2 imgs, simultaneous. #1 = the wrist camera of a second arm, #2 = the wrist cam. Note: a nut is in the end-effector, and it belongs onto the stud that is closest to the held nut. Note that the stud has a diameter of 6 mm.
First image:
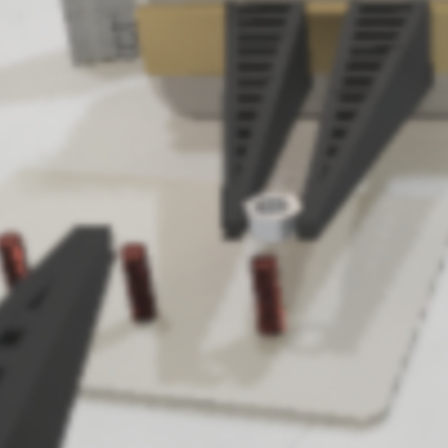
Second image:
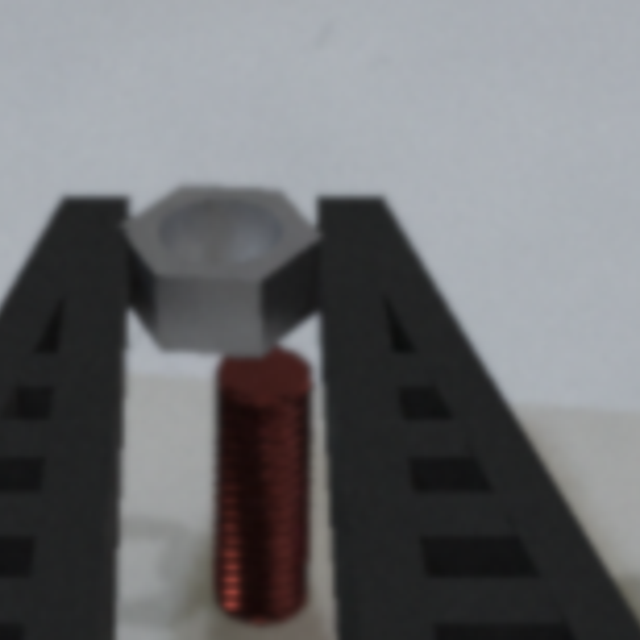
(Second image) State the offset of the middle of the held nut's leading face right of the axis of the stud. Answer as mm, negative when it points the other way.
-2.4

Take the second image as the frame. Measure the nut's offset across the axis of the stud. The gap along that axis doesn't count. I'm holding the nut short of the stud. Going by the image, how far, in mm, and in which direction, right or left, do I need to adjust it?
2.4 mm, right

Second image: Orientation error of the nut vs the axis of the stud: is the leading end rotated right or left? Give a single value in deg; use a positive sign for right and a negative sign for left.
1.4

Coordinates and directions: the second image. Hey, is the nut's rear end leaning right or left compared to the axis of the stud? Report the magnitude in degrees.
left, 1.4°

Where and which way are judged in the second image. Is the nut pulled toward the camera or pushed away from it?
pulled

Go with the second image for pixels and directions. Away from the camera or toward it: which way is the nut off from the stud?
toward
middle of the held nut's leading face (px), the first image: (274, 229)
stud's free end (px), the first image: (262, 259)
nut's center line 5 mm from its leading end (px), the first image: (272, 206)
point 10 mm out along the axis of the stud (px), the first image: (257, 214)
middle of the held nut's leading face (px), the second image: (221, 309)
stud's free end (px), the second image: (264, 370)
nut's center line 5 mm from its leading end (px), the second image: (220, 232)
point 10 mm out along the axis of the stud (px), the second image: (266, 219)
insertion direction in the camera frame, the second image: [0.00, 0.87, 0.50]
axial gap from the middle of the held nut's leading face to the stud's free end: 5.5 mm
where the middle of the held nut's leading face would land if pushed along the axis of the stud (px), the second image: (221, 391)
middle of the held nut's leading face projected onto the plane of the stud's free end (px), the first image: (277, 253)

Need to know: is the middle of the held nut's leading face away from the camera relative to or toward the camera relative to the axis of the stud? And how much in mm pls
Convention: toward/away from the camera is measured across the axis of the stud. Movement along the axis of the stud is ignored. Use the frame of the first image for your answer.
away, 1.5 mm
